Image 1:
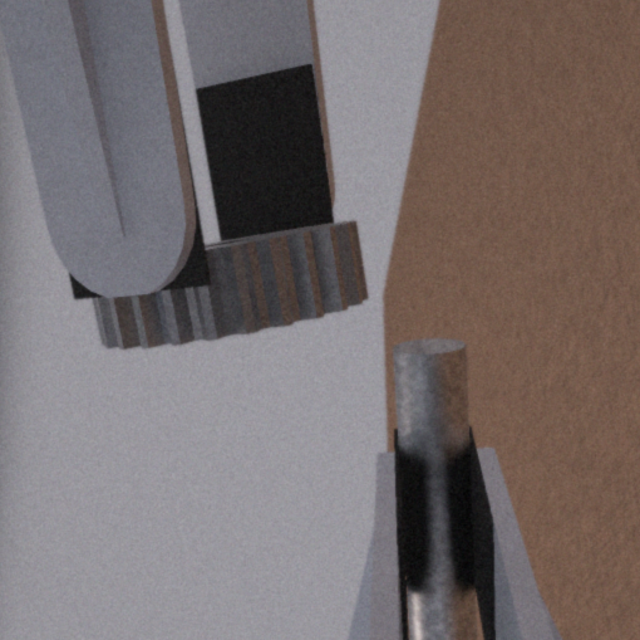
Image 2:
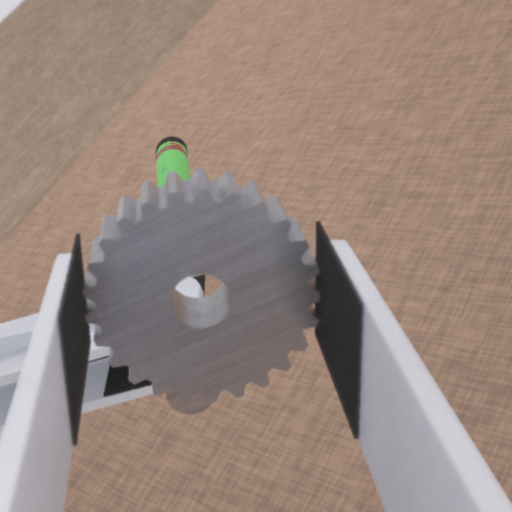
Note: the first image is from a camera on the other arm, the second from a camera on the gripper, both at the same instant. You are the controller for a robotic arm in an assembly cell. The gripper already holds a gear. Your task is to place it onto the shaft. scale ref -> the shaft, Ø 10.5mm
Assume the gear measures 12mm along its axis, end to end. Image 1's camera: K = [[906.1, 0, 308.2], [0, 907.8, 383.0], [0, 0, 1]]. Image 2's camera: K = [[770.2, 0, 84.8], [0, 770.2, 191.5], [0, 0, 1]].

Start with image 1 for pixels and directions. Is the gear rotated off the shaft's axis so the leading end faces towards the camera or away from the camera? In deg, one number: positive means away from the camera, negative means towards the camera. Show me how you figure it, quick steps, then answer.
If it were straight, the gear would be seen about 80° from end-on
It's seen about 84° from end-on
Its back end leans 84 - 80 = 4° away from the camera, so its leading end points towards the camera
=> -4

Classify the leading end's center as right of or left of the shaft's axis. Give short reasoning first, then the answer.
Leading end at (236, 319), shaft at (429, 346)
Gap along the axis ≈ 3.4 mm
Pushed straight on, it lands at (238, 339)
Its miss has a component of 189.2 px left
Scale that way ≈ 6.49 px/mm
Offset = 189.2 / 6.49 = 29.2 mm
=> Left

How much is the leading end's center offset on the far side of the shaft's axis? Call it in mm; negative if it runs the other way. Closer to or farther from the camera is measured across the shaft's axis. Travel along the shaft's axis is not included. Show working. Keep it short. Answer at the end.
Image 1: leading end at (236, 319), shaft at (429, 346)
Image 2: leading end at (196, 272), shaft at (190, 395)
Let g be the gap along the axis, d the offset away from image 1's camera, and s the offset to the right in image 1
s ≈ -29.1 mm
In image 1 it looks 6.0 mm out along the axis: 0.98 g + 0.21 d + 0.02 s = 6.0
In image 2 it looks 3.2 mm across the axis (right is positive): 0.92 d + 0.4 s = 3.2
Solving: g = 3.3 mm, d = 16.1 mm
=> +16.1

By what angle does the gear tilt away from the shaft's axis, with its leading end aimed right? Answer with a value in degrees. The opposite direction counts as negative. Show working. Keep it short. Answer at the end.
Leading end at (236, 319)
10 mm back along its center line: (224, 257)
If it were straight, that would be at (230, 257)
The difference has a component of 5.6 px left
At about 6.24 px/mm, that's 5.6 / 6.24 = 0.9 mm
Its back end leans asin(0.9 / 10) = 5° that way, so its leading end points right
=> +5
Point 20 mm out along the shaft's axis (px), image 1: (422, 205)
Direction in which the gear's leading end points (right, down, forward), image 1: [0.17, 0.97, 0.19]
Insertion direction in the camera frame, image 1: [0.08, 0.97, 0.24]
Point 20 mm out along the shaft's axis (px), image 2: (195, 462)
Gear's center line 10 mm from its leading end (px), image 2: (200, 295)
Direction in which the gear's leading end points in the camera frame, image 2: [0.07, -0.33, 0.94]
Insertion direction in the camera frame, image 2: [0.07, -0.42, 0.90]
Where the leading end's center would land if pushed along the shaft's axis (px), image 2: (195, 264)
